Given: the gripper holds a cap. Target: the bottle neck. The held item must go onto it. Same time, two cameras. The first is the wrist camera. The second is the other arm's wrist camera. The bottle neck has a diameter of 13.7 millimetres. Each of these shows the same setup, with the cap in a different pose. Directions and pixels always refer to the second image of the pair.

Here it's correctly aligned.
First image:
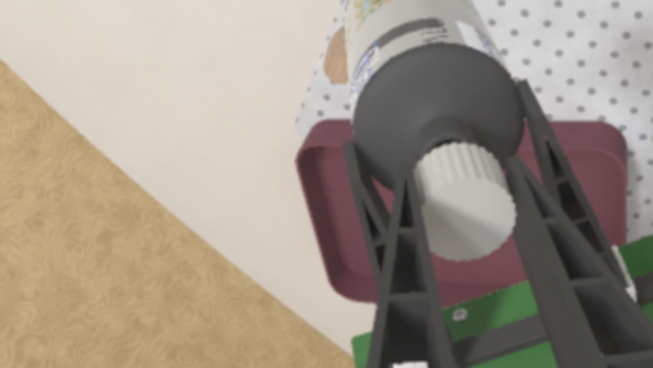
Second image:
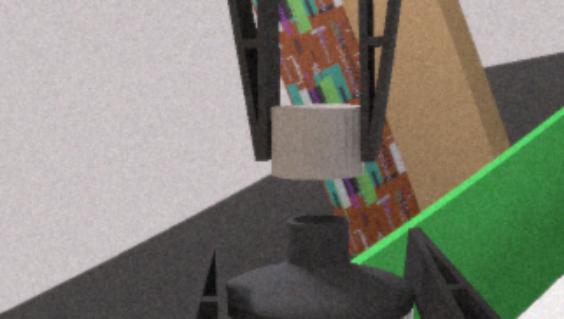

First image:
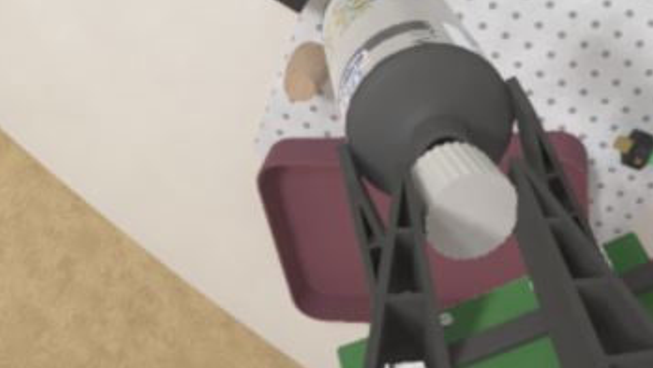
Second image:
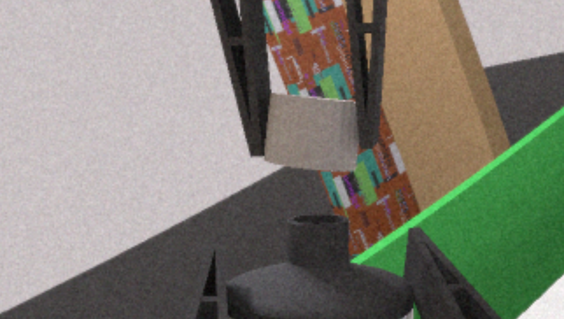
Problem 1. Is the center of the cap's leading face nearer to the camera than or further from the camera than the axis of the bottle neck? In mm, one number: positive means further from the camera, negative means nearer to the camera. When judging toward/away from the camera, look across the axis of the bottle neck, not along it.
0
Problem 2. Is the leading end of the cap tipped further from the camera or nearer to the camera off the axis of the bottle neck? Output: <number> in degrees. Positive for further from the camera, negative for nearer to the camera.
-1

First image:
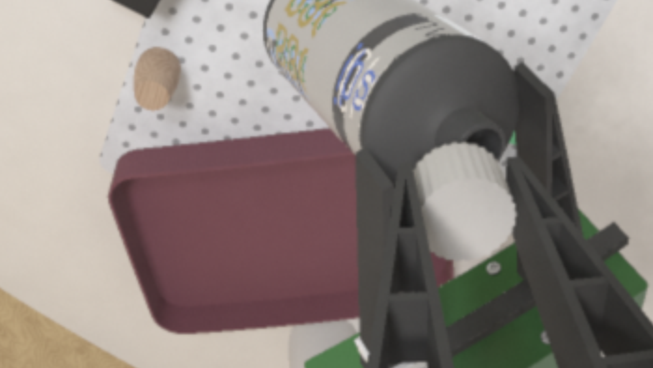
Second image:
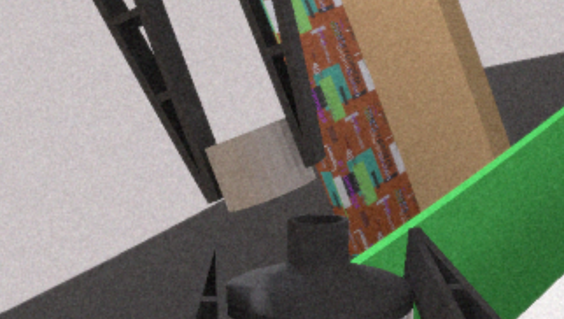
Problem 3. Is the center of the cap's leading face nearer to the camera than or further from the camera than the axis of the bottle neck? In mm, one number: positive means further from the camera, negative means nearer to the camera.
-1
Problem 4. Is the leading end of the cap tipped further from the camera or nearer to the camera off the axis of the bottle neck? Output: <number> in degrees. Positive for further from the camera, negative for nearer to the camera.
-3

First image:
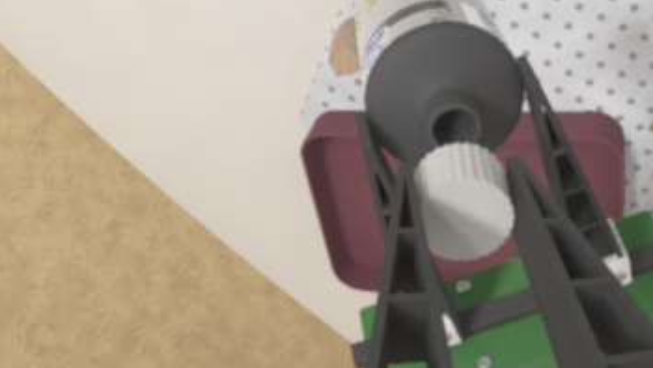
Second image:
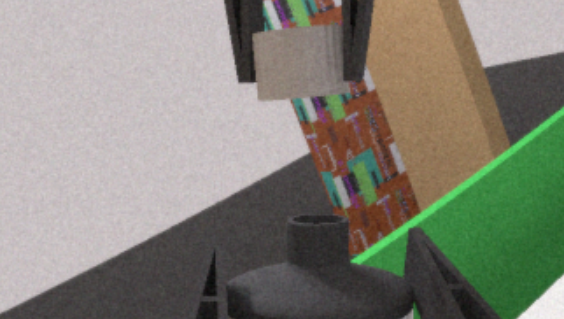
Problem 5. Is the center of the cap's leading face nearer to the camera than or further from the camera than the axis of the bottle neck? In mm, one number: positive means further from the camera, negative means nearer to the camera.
1
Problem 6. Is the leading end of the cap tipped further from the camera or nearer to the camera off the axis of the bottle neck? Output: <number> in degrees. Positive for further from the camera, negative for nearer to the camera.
-1

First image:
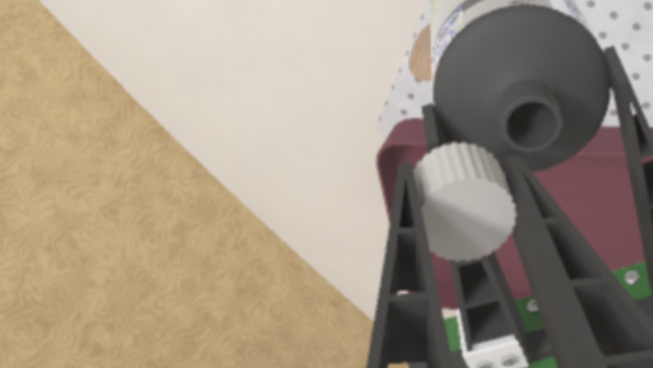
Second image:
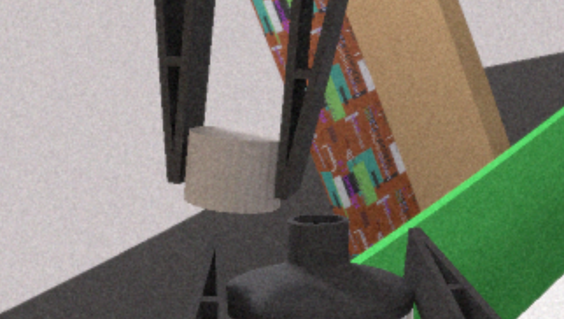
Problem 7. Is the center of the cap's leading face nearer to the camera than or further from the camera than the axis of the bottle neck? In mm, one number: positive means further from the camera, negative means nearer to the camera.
-7
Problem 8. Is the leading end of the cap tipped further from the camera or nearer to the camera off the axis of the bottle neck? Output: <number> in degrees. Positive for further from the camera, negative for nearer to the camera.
3
